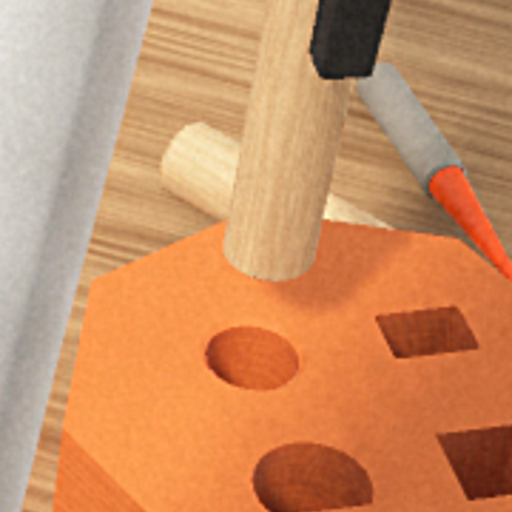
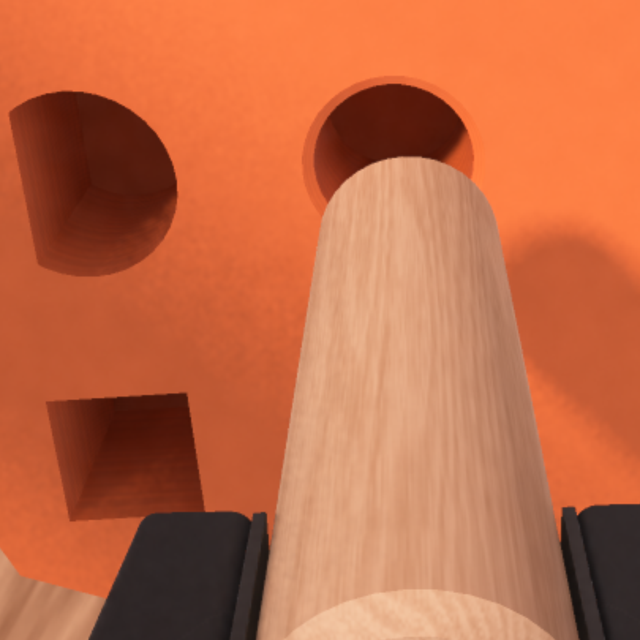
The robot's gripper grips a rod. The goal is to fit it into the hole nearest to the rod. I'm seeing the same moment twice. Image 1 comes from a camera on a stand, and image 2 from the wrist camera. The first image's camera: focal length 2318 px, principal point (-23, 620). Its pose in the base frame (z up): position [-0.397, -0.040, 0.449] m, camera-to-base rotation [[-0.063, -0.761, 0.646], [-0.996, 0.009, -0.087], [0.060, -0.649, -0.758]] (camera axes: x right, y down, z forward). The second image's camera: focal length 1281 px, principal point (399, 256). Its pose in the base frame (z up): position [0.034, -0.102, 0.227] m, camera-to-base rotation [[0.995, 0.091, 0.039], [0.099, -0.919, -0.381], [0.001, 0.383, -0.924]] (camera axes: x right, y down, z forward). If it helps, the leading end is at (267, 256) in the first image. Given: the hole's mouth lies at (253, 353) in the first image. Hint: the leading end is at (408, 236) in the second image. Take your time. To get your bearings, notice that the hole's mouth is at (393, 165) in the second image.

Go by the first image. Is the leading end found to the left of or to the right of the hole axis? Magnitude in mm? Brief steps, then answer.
Leading end at (267, 256), hole at (253, 353)
Gap along the axis ≈ 31.0 mm
Pushed straight in, it lands at (248, 348)
Its miss has a component of 5.3 px to the left
Scale that way ≈ 3.87 px/mm
Offset = 5.3 / 3.87 = 1.4 mm
Answer: 1.4 mm left
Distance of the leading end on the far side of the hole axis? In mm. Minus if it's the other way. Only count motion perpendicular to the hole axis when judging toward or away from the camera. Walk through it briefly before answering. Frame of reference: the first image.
The first image: leading end at (267, 256), hole at (253, 353)
The second image: leading end at (408, 236), hole at (393, 165)
Let g be the gap along the axis, d the offset away from the first image's camera, and s the offset to the right in the first image
s ≈ -1.4 mm
In the first image it looks 24.2 mm out along the axis: 0.74 g + 0.67 d = 24.2
In the second image it looks 2.0 mm across the axis (right is positive): 0.94 d - 0.35 s = 2.0
Solving: g = 31.2 mm, d = 1.6 mm
Answer: 1.6
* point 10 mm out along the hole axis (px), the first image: (259, 324)
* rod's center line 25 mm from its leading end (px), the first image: (283, 176)
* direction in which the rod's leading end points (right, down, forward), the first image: [-0.06, 0.65, 0.76]
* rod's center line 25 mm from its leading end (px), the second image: (410, 319)
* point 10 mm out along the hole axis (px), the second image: (393, 187)
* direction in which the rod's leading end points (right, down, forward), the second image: [0.00, -0.38, 0.92]
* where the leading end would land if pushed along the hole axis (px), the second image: (407, 161)
